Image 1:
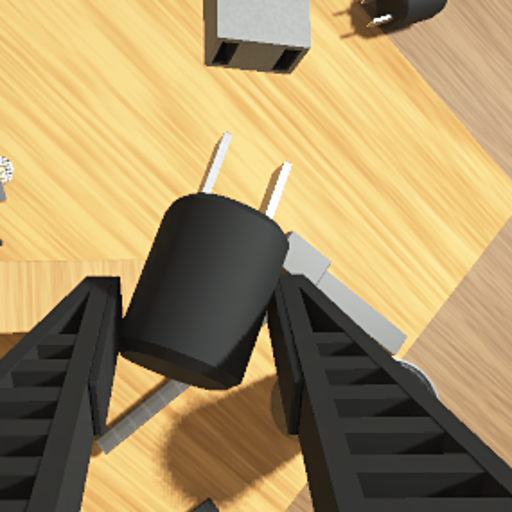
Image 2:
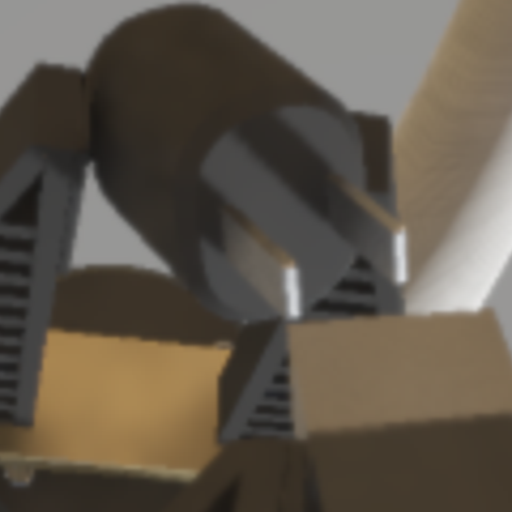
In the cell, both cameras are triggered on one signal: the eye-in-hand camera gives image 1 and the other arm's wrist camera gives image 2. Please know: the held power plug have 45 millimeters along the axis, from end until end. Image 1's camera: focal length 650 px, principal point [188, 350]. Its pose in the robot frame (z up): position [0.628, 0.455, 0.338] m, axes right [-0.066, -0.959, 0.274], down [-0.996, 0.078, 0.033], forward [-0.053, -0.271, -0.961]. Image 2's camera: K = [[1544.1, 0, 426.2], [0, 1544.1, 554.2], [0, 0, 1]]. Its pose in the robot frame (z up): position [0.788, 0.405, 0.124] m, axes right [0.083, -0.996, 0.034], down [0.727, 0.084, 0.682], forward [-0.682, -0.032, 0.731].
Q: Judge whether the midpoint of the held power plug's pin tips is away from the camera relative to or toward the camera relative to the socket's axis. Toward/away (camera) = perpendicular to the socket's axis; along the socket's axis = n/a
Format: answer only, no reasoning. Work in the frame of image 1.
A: toward

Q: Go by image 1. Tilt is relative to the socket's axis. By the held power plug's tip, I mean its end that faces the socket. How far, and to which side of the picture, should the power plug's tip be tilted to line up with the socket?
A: 20° to the left

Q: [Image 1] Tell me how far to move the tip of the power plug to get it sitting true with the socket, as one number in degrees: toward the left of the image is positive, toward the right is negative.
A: 20°

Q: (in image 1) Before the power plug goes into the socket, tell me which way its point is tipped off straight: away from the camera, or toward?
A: Away

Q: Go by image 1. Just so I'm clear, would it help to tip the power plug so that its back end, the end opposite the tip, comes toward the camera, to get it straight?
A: No

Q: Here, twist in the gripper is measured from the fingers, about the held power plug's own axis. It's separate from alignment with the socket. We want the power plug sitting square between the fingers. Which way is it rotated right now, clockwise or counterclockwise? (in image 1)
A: Right now it's rotated clockwise, by 16°.

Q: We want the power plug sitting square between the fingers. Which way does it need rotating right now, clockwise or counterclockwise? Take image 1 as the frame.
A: It needs rotating counterclockwise, by 16°.
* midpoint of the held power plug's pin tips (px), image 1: [253, 152]
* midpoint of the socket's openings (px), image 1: [256, 57]
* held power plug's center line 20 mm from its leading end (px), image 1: [219, 246]
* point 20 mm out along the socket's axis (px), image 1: [257, 155]
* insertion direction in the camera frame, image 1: [-0.01, -1.00, 0.07]
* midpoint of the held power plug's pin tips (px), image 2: [347, 274]
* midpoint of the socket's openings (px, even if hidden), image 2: [391, 366]
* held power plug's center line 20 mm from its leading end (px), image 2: [261, 196]
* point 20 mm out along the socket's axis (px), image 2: [361, 258]
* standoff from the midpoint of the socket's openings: 20.4 mm
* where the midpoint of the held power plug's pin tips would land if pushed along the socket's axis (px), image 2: [376, 385]
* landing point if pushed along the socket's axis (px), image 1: [252, 51]

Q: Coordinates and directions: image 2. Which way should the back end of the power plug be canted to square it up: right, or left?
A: It should be canted right.

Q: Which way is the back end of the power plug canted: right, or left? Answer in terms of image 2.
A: It's canted left.
